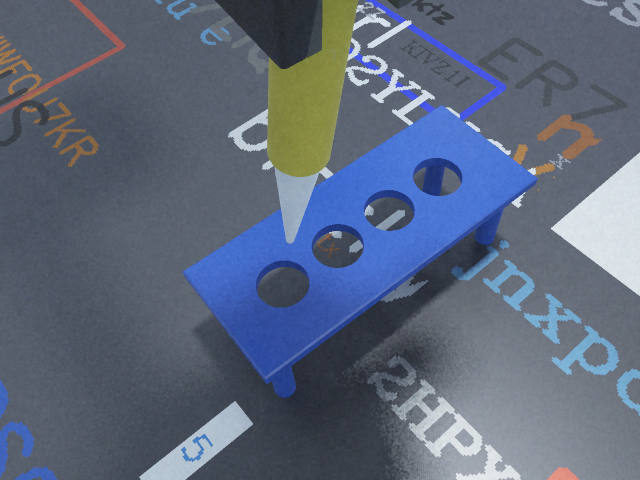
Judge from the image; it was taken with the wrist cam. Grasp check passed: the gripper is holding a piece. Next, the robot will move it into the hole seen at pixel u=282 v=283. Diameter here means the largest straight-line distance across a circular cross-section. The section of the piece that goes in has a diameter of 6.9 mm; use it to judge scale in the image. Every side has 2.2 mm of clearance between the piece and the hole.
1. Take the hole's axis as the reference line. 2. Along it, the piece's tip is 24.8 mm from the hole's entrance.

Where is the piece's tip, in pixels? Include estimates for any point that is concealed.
x=290, y=239
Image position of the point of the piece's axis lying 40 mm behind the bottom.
x=306, y=77
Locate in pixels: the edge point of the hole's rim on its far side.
x=278, y=261
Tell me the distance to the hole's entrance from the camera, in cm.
12.9 cm
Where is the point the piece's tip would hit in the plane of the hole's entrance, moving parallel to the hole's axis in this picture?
x=301, y=307
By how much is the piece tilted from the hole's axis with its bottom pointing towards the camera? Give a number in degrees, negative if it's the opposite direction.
-8
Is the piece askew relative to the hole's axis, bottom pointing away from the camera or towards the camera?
away
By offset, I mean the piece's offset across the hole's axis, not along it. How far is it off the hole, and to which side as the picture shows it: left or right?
3 mm to the right
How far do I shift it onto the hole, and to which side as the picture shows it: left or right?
3 mm to the left
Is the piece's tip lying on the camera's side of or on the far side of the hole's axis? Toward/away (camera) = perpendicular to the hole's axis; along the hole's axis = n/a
camera's side
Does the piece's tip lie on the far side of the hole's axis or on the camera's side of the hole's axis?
camera's side
